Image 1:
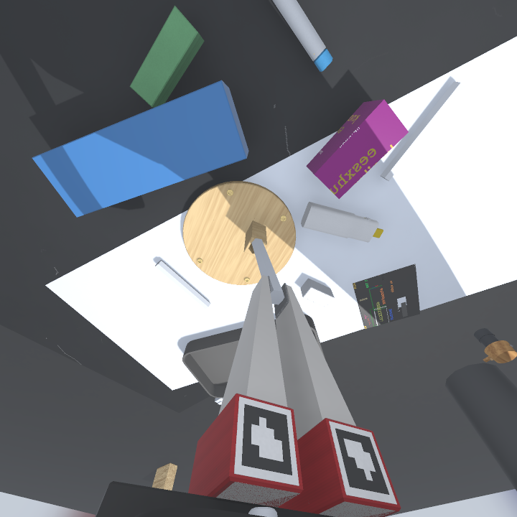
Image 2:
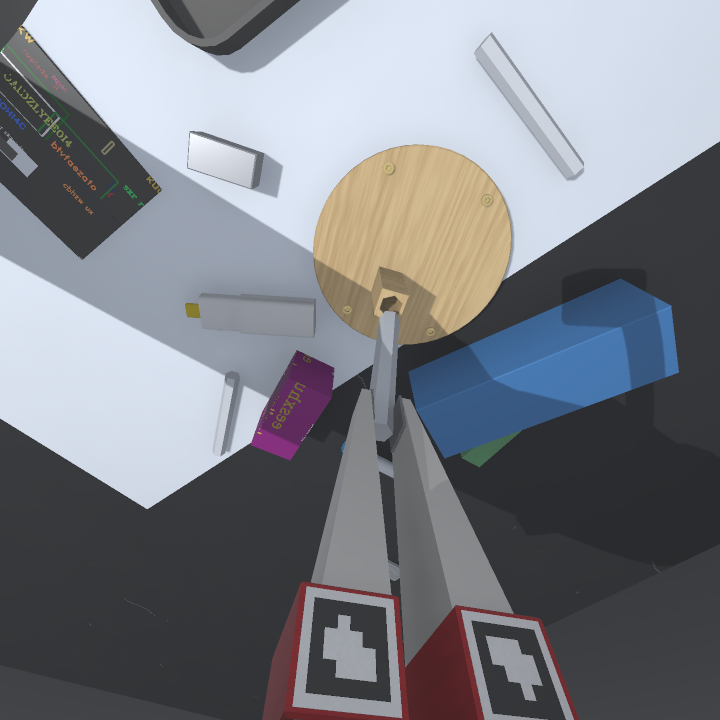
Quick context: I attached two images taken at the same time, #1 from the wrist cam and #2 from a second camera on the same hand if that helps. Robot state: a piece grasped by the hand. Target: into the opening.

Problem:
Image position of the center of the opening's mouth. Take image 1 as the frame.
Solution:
(255, 248)
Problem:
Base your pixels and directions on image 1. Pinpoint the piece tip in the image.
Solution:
(257, 243)
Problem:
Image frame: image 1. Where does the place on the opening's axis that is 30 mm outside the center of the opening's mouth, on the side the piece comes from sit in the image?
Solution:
(254, 268)
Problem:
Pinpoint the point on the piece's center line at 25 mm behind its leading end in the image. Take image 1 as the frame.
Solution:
(262, 256)
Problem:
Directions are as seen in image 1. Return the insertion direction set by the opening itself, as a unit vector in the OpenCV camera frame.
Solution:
[0.00, -0.51, 0.86]
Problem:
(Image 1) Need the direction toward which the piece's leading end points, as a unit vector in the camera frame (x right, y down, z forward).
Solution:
[-0.13, -0.43, 0.89]
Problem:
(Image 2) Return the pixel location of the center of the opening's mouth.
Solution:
(391, 306)
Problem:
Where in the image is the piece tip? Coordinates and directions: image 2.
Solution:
(389, 318)
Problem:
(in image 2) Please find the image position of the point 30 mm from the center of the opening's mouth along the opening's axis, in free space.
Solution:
(396, 334)
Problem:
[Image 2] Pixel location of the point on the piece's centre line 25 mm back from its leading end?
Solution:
(386, 347)
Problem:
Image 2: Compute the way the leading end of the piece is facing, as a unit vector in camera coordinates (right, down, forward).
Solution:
[0.11, -0.60, 0.79]
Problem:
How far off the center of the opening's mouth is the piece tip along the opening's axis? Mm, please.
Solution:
2.4 mm
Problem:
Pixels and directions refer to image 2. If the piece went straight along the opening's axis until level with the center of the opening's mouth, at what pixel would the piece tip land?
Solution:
(389, 316)
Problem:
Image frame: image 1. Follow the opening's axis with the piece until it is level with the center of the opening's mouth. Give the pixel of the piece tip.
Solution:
(257, 242)
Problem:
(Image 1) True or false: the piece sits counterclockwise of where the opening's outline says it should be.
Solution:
False.
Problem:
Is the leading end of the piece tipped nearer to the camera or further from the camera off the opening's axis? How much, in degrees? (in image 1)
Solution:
5.1° further
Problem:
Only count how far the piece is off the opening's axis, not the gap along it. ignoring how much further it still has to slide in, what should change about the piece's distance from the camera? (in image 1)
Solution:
make it farther
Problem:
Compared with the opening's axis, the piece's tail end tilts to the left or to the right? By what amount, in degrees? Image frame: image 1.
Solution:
7.5° right
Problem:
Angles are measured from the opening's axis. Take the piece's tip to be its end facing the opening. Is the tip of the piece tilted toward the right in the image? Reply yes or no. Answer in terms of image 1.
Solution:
no
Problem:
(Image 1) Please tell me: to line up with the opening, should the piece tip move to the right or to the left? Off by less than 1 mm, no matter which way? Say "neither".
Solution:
left
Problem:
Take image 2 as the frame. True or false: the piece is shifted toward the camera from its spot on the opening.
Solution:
False
